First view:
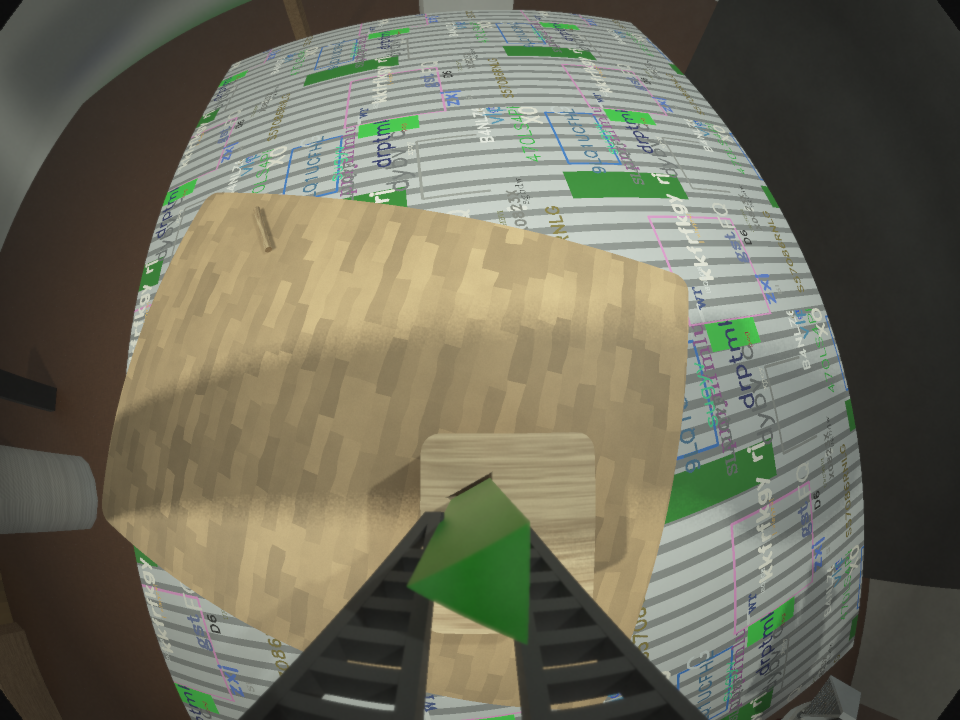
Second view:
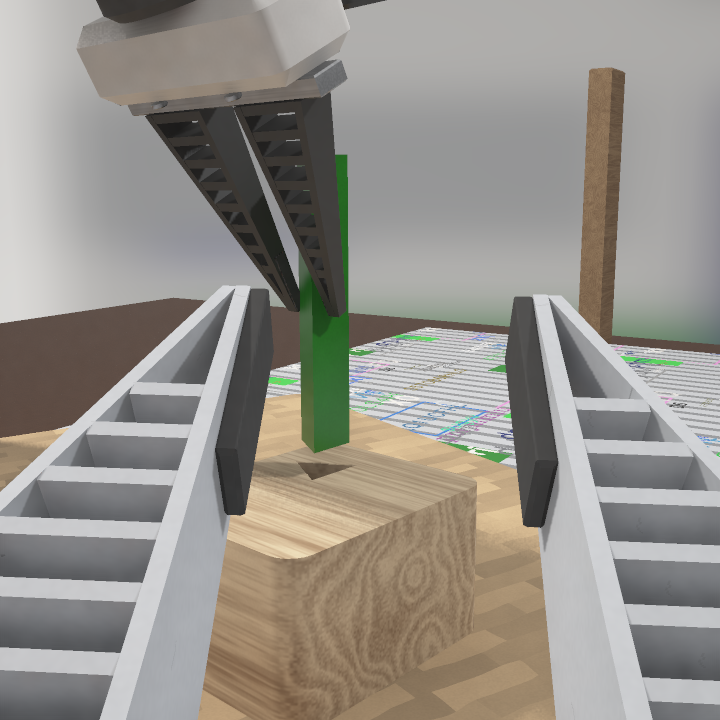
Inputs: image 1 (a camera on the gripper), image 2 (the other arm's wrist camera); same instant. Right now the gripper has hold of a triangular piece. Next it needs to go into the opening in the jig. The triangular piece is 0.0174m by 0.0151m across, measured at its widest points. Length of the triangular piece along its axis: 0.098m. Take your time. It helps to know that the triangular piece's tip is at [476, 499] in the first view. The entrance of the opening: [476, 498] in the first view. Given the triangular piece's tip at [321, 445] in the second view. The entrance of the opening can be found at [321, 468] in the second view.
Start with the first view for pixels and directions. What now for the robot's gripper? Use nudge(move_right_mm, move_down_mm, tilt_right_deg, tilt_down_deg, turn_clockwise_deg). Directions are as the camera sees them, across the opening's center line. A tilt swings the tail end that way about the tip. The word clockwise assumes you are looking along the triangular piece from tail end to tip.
nudge(0.0, 0.2, 0, 0, 0)
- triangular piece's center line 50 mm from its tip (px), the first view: [479, 522]
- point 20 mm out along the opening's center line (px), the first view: [477, 504]
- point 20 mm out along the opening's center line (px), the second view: [320, 412]
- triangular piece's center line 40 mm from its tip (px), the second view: [320, 331]
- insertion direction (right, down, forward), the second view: [0.01, 0.98, 0.19]
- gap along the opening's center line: 8.4 mm
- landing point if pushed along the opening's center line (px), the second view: [322, 468]
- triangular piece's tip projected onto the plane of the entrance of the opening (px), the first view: [476, 497]

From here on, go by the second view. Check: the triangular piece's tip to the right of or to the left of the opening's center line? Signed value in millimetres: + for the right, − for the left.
0.2

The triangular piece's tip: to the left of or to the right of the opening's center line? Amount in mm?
right, 0.2 mm
